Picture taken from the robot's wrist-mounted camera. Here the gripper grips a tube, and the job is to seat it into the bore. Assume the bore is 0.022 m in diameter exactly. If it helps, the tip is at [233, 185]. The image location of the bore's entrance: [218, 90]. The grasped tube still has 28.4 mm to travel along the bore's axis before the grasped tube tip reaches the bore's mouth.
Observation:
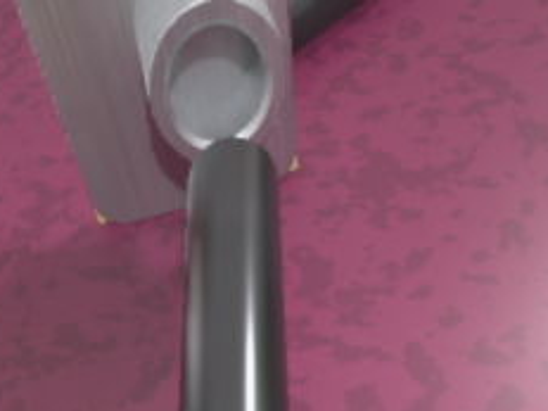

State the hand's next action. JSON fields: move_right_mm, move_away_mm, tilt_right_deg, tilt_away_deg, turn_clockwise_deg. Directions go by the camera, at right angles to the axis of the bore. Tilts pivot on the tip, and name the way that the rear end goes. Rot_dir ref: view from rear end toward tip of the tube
{"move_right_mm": 2.5, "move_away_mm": -3.3, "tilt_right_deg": 10, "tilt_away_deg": 1, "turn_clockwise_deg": 0}
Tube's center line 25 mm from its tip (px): [233, 270]
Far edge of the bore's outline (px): [232, 140]
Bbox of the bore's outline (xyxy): [170, 27, 266, 144]
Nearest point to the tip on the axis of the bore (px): [240, 165]
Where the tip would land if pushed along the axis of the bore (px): [212, 110]
